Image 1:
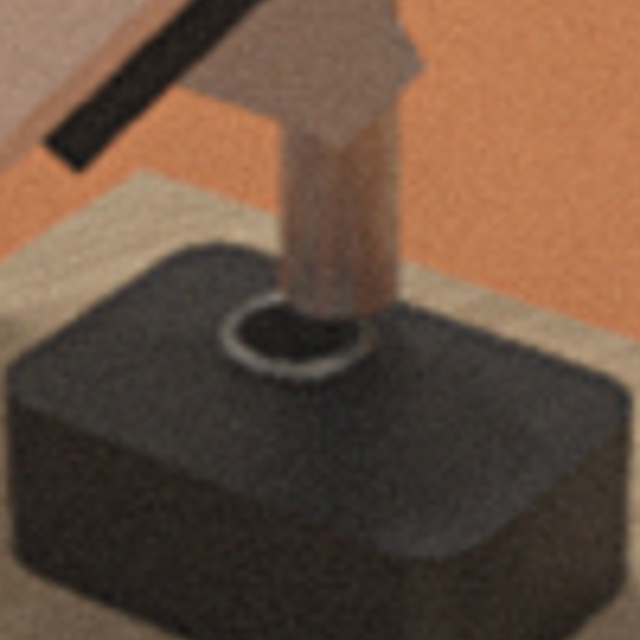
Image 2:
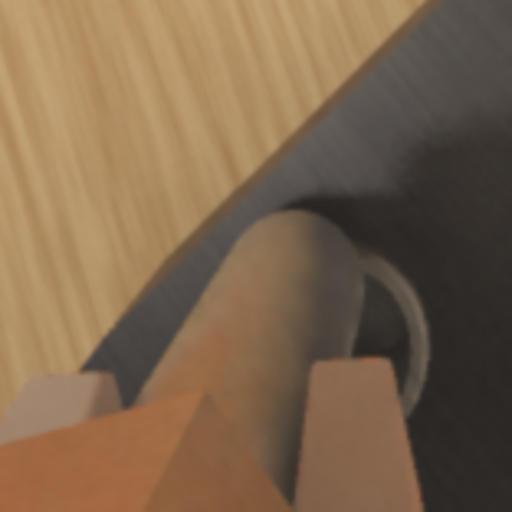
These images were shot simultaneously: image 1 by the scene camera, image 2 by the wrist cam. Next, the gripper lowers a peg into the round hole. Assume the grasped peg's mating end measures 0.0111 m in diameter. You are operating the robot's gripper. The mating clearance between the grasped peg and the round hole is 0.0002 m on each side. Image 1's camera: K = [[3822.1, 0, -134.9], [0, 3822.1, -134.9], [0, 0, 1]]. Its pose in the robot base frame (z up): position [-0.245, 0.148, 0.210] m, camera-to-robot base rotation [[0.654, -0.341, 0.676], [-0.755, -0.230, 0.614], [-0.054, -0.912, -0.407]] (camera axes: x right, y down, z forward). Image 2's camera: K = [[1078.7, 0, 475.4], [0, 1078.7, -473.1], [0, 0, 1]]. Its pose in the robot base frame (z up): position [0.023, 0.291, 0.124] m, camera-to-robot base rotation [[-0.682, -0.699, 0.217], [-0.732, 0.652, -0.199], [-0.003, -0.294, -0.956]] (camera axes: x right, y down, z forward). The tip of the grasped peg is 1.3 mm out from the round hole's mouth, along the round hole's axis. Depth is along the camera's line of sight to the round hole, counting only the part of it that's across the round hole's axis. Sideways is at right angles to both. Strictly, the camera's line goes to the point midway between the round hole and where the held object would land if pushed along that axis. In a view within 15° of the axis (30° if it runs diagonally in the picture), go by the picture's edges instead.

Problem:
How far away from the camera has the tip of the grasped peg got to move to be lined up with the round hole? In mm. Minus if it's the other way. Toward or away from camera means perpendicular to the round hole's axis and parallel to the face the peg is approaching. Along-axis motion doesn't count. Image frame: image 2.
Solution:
+3

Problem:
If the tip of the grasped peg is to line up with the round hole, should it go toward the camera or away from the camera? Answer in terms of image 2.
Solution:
away

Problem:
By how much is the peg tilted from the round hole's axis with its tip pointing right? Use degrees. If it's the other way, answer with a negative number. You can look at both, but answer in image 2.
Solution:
0

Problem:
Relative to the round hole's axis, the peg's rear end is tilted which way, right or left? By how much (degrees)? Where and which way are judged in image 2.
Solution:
0 degrees
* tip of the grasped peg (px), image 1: x=339, y=295
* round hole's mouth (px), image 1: x=297, y=330
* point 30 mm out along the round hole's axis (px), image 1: x=294, y=39
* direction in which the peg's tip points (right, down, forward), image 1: [0.05, 0.91, 0.41]
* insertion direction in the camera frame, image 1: [0.05, 0.91, 0.41]
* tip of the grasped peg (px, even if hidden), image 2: x=292, y=289
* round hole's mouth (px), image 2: x=336, y=353
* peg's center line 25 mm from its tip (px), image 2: x=217, y=462
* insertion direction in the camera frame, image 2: [0.00, 0.29, 0.96]
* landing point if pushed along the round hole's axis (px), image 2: x=295, y=282
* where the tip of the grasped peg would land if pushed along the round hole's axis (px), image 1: x=339, y=306

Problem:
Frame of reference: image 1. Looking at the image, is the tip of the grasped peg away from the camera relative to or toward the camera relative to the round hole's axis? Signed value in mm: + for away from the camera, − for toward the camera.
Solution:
+4

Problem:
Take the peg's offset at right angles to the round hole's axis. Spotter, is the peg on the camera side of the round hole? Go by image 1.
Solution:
No
